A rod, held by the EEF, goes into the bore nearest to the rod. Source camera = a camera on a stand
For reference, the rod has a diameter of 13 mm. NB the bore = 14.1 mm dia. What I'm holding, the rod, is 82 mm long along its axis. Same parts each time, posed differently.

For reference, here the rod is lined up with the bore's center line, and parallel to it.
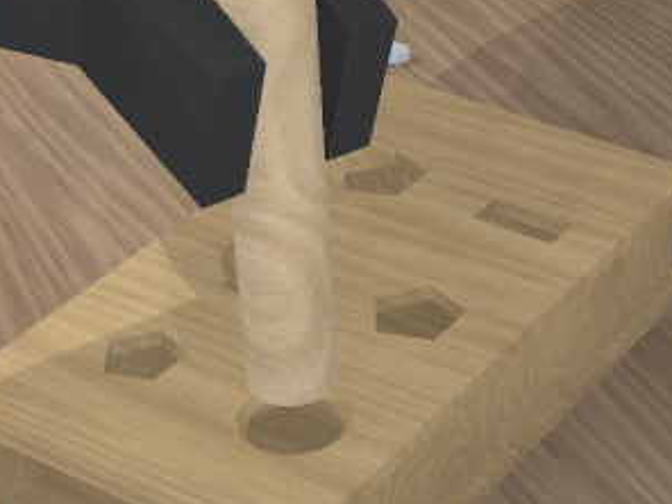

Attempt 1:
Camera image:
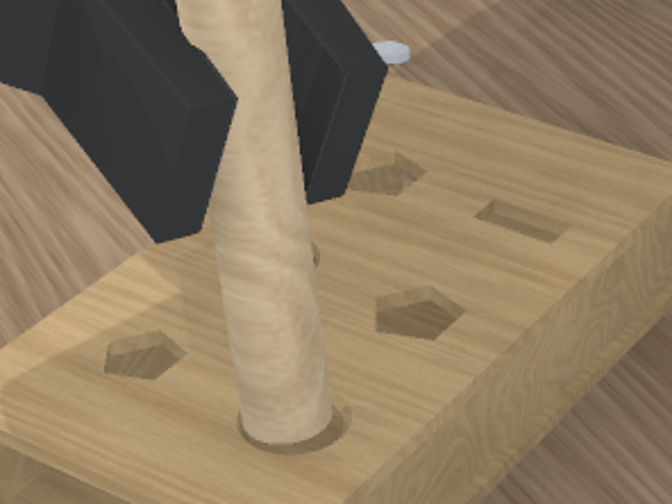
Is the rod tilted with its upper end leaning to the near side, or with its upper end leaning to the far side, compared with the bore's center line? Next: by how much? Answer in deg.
1° to the far side
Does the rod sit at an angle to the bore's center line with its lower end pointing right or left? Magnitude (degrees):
3° right
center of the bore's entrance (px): [294, 418]
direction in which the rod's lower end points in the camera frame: [0.06, 0.84, 0.54]

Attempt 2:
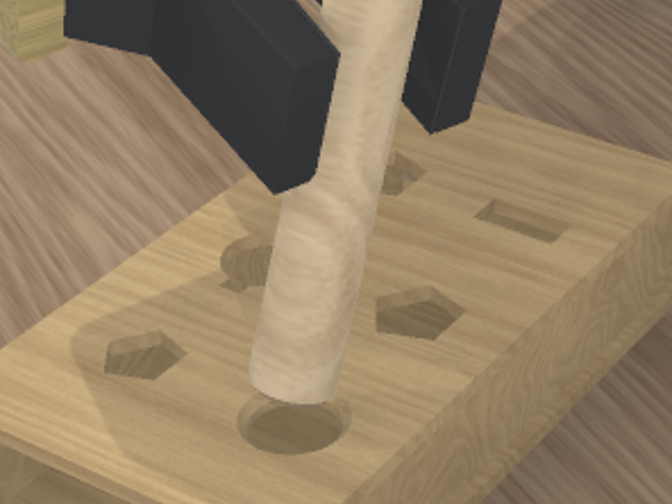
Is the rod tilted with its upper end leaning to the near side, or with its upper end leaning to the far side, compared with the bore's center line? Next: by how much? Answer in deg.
10° to the far side
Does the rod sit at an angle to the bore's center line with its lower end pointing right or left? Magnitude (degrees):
14° left
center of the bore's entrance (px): [294, 418]
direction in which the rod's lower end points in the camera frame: [-0.22, 0.91, 0.36]

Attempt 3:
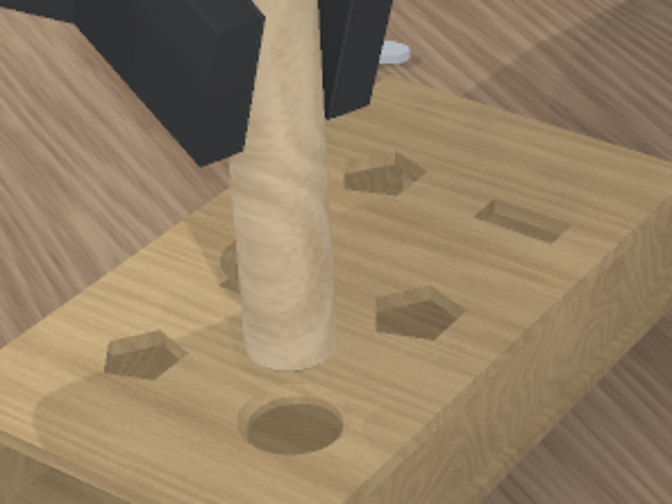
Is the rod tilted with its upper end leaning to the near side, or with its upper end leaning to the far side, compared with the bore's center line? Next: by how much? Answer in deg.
0°
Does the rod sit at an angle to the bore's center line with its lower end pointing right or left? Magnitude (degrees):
0°
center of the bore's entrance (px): [294, 418]
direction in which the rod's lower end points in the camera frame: [0.01, 0.84, 0.55]

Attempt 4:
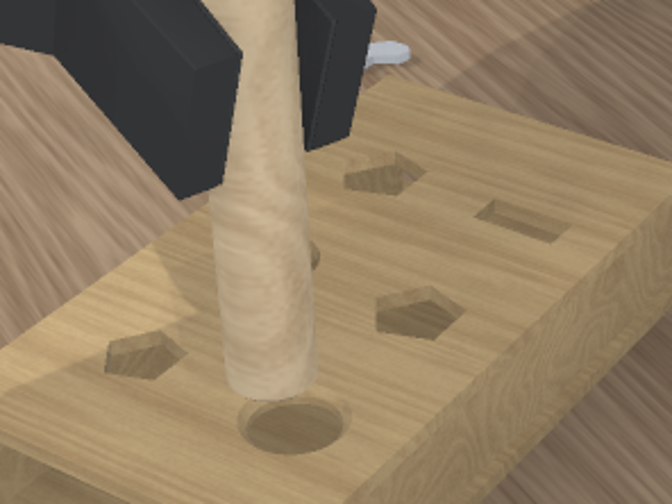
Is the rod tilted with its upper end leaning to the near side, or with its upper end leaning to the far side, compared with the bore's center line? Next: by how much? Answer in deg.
0°
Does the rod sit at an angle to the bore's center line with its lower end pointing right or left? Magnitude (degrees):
0°
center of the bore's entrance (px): [294, 418]
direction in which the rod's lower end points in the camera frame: [0.01, 0.83, 0.55]

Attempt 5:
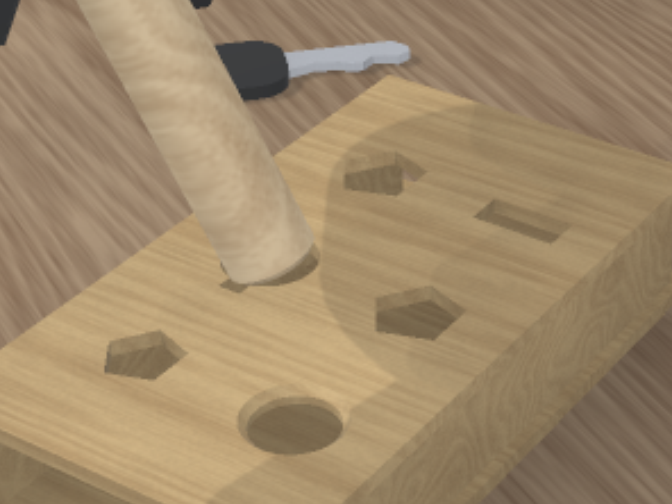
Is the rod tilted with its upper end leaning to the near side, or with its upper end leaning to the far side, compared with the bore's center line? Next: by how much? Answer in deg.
9° to the far side
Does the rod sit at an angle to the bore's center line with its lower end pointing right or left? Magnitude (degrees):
22° right
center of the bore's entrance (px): [294, 418]
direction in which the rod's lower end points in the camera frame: [0.40, 0.82, 0.42]

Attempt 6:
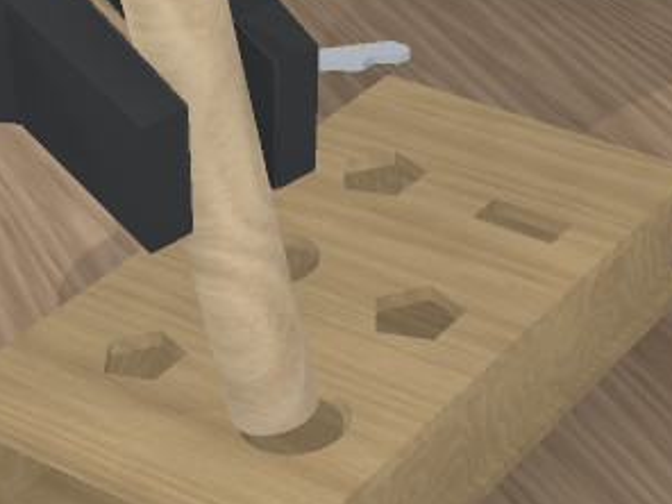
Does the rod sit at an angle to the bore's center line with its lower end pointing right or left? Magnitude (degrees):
7° right
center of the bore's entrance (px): [294, 418]
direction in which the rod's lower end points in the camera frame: [0.13, 0.82, 0.56]

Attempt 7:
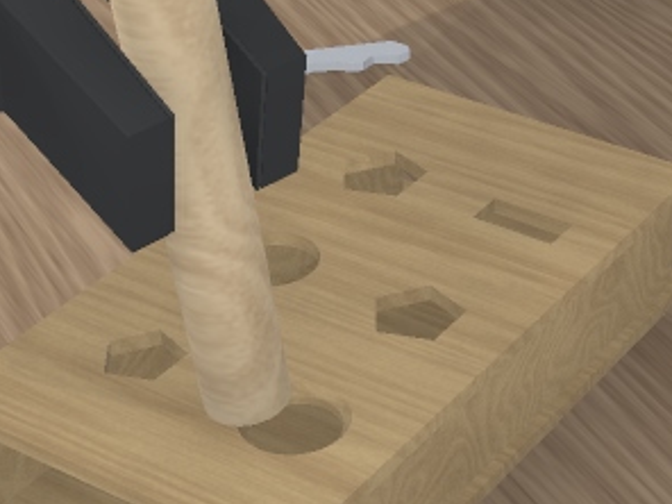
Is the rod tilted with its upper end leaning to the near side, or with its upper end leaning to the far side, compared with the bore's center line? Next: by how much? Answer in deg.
3° to the near side
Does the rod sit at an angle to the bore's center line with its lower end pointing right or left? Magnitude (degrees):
5° right
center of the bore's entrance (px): [294, 418]
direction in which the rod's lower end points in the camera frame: [0.09, 0.79, 0.61]
